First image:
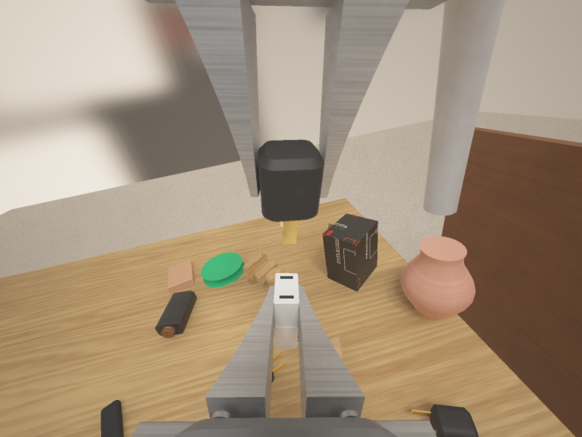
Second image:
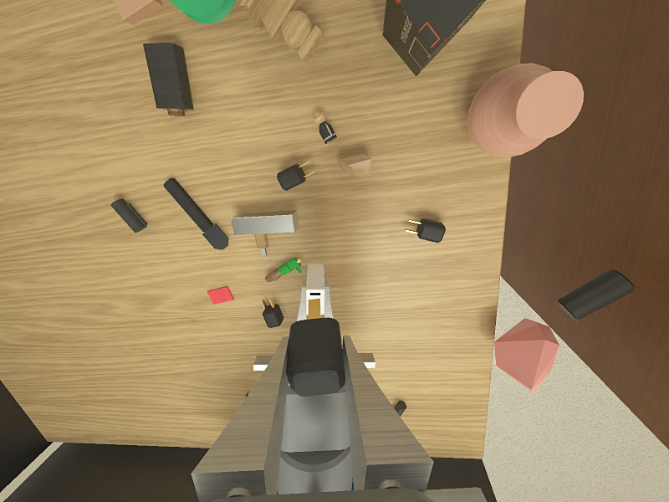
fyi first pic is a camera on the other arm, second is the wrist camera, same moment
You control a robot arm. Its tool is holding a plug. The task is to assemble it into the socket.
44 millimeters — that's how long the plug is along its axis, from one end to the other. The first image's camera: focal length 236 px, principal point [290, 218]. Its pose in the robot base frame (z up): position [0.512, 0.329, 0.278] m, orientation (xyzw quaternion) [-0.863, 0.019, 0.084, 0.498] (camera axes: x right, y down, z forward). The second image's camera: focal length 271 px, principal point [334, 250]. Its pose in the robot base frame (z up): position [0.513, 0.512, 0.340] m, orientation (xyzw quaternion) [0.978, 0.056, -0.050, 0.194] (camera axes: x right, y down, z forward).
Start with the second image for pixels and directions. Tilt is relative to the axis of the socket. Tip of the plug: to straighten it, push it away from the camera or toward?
Away
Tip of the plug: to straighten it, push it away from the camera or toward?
Away
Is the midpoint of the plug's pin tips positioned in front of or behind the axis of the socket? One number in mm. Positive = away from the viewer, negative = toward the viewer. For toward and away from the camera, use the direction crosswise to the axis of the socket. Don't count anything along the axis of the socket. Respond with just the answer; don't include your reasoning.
-12.0
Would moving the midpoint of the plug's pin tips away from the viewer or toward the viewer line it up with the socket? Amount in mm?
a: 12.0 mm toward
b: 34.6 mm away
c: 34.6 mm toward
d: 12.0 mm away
d
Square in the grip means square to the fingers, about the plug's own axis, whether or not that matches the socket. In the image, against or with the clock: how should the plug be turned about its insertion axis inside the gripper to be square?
with the clock
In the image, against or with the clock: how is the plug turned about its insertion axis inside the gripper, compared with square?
against the clock
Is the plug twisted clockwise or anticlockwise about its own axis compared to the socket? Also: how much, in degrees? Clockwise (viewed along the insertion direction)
7° anticlockwise
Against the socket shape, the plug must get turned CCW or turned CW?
CW
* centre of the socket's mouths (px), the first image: [286, 286]
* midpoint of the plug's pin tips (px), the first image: [287, 234]
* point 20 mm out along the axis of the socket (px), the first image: [286, 255]
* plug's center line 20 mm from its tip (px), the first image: [288, 201]
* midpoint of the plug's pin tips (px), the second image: [315, 308]
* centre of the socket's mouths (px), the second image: [315, 302]
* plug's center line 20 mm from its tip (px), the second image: [316, 337]
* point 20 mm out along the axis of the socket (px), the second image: [315, 321]
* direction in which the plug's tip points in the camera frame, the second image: [-0.07, -0.54, 0.84]
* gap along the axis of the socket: 23.4 mm
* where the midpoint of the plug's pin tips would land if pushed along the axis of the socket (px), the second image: [316, 286]
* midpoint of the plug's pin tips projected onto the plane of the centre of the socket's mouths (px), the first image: [287, 270]
